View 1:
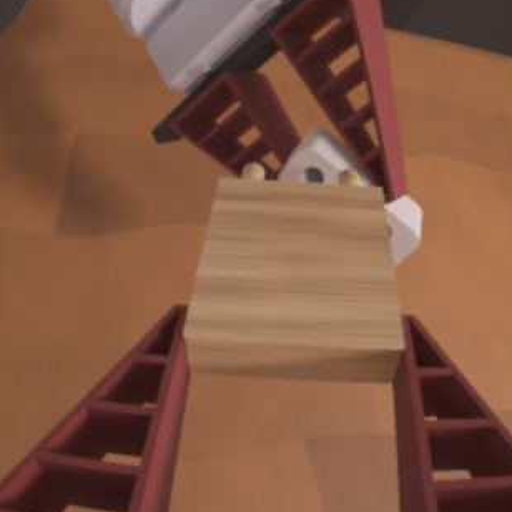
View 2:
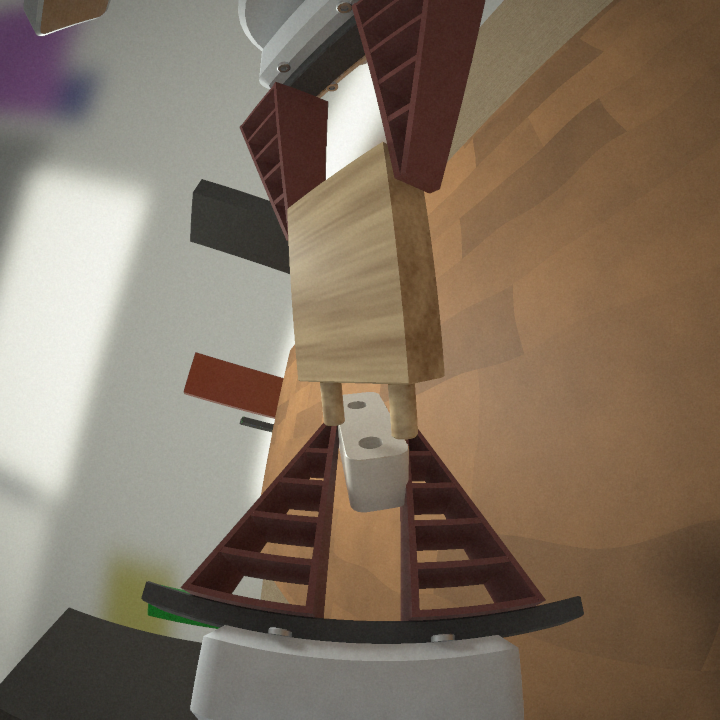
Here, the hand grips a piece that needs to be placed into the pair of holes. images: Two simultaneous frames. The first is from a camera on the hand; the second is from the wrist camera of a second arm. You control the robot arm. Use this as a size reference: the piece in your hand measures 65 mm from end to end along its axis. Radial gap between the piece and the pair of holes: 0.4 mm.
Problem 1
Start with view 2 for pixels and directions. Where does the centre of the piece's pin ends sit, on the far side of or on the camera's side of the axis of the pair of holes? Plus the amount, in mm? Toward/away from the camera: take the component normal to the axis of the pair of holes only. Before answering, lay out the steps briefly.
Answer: View 2: tip at [365, 429], pair of holes at [363, 421]
View 1: tip at [300, 173], pair of holes at [347, 205]
Let g be the gap along the axis, d the offset away from view 2's camera, and s the offset to the right in view 2
s ≈ 0.6 mm
In view 2 it looks -2.1 mm out along the axis: 0.9 g + 0.44 d = -2.1
In view 1 it looks -15.1 mm across the axis (right is positive): 0.85 d - 0.53 s = -15.1
Solving: g = 6.2 mm, d = -17.4 mm
=> 17.4 mm to the camera's side
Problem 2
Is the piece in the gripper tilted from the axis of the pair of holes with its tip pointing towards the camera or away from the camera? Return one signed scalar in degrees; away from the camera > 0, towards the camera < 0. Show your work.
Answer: If it were straight, the piece would be seen about 62° from end-on
It's seen about 77° from end-on
Its rear end leans 77 - 62 = 15° away from the camera, so its tip points towards the camera
=> -15
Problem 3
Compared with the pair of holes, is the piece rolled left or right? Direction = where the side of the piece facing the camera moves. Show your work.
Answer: Across its tip, its midline runs from [357, 432] to [374, 427]
Matched to the pair of holes, that would run from [354, 431] to [377, 428]
So it's rolled about 33° right
=> right
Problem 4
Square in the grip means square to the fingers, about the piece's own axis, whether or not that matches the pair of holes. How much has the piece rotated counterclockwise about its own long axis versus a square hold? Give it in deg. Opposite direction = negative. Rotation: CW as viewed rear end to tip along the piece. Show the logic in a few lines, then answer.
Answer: Across its tip, its midline runs from [357, 432] to [374, 427]
Square in the fingers, that would run from [357, 432] to [373, 427]
So it's rolled about 1° clockwise
=> -1
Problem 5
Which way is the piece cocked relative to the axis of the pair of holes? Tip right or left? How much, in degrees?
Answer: 1 degree right
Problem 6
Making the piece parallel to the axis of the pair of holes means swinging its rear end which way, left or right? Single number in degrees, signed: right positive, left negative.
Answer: 1
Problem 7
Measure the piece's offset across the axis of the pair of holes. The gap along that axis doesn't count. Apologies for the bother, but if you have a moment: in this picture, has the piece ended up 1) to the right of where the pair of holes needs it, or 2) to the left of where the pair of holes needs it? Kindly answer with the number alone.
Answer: 1
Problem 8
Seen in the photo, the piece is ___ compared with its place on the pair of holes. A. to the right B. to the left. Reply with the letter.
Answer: A
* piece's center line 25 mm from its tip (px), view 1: [298, 230]
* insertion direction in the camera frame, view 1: [0.25, -0.47, 0.85]
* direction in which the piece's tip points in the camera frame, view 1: [0.06, -0.61, 0.79]
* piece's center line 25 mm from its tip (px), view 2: [357, 330]
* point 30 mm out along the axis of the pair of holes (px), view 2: [356, 324]
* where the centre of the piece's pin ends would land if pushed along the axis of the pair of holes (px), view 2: [367, 450]
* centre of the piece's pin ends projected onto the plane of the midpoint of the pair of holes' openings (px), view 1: [305, 164]
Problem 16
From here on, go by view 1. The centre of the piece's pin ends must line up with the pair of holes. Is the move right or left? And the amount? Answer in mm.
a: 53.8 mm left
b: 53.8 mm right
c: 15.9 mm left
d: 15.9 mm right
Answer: d
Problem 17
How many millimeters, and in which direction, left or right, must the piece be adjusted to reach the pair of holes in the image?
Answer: 15.9 mm, right
